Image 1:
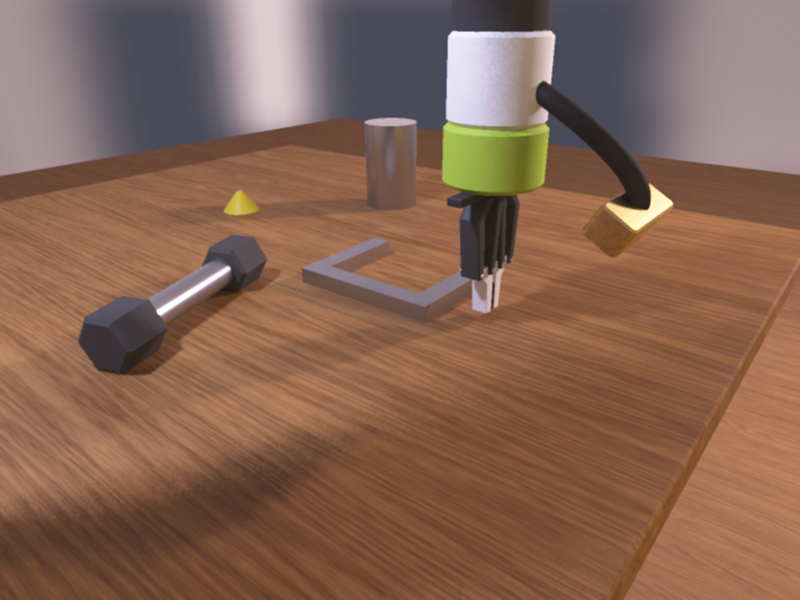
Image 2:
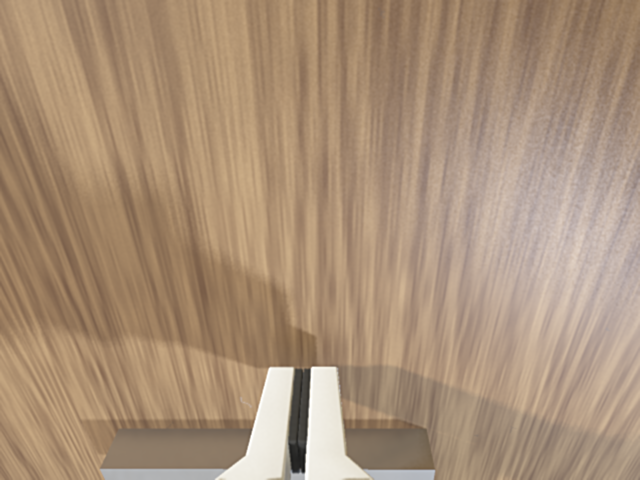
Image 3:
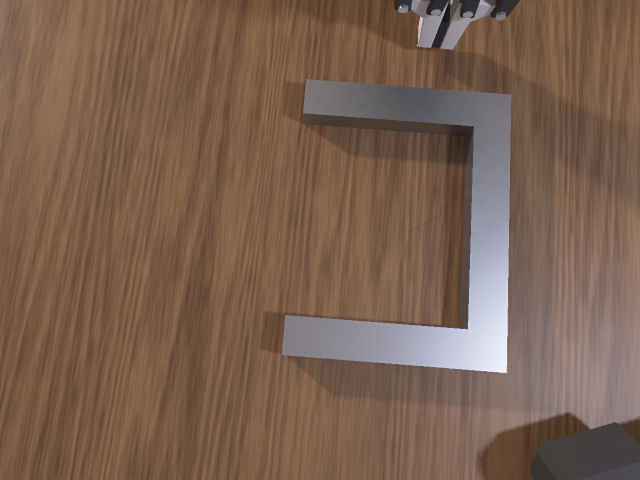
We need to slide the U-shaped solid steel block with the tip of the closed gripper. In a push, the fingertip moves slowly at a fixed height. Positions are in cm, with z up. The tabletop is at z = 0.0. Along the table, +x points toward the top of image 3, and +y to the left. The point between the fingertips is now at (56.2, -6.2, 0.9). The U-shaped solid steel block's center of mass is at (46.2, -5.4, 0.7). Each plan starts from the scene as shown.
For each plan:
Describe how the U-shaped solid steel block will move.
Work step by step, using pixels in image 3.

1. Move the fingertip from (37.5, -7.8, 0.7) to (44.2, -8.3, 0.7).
Center of mass: (427, 224)
Path: (483, 407) to (487, 265)
Looking along the push, its line passes 3.0 cm right of the center of mass.
Pushing on the right turns it counterclockwise.
Answer: It slides, and turns counterclockwise by about 10° (seen from above).

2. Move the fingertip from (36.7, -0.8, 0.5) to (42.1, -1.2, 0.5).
Center of mass: (427, 224)
Path: (333, 426) to (341, 308)
Looking along the push, its line passes 3.9 cm left of the center of mass.
Pushing on the left turns it clockwise.
Answer: It slides, and turns clockwise by about 10° (seen from above).

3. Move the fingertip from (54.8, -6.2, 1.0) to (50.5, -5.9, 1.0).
Center of mass: (427, 224)
Path: (438, 60) to (434, 139)
Looking along the push, its line passes 0.1 cm left of the center of mass.
That leaves almost no lever to turn it.
Answer: It slides along with almost no turn.

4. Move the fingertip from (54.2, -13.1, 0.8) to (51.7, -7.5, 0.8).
Center of mass: (427, 224)
Path: (569, 73) to (465, 119)
Looking along the push, its line passes 4.1 cm right of the center of mass.
Pushing on the right turns it counterclockwise.
Answer: It slides, and turns counterclockwise by about 15° (seen from above).

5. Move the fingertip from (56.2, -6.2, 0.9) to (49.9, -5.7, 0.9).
Center of mass: (427, 224)
Path: (435, 36) to (430, 152)
The line of the push goes through the center of mass.
That leaves almost no lever to turn it.
Answer: It slides along with almost no turn.
